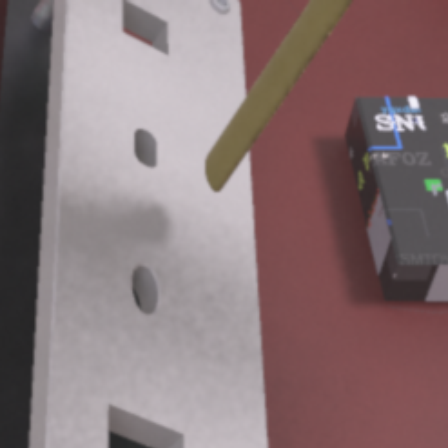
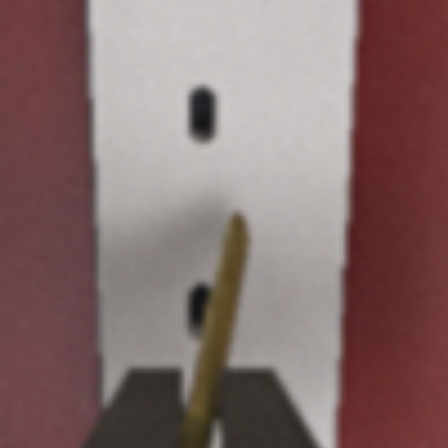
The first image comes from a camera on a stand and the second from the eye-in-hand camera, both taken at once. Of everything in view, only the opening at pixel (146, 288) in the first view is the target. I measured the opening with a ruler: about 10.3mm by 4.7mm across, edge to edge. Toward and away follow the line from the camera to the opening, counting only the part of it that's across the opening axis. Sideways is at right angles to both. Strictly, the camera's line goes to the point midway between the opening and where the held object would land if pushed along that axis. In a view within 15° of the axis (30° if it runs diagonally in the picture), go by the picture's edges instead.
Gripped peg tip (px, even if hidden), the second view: (237, 239)

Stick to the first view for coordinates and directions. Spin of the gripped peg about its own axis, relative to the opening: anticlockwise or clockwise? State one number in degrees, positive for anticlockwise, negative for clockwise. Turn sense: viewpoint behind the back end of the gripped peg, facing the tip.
0
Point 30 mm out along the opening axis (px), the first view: (263, 157)
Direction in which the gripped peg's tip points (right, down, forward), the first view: [-0.38, 0.52, 0.77]
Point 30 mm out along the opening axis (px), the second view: (204, 409)
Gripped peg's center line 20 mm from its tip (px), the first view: (279, 76)
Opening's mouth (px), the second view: (202, 313)
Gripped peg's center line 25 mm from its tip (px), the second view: (221, 316)

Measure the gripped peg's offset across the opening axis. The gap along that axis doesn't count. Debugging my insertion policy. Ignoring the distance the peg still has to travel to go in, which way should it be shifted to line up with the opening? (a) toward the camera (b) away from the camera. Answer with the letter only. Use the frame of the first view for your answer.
a

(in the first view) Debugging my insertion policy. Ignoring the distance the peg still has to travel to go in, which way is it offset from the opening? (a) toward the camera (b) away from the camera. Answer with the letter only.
b

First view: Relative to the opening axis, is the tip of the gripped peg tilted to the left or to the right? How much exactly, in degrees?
6° right

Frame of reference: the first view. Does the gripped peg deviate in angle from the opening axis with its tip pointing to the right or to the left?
Right
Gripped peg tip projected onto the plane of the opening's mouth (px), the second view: (235, 209)
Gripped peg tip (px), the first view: (213, 173)
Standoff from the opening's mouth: 12 mm

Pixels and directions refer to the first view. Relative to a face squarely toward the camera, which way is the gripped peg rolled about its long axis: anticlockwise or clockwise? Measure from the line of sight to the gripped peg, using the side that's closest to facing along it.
Anticlockwise
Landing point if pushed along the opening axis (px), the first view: (171, 221)

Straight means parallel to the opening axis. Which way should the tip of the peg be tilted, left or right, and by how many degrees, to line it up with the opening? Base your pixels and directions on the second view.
Left, 7 degrees

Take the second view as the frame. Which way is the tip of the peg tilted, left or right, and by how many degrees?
Right, 7 degrees
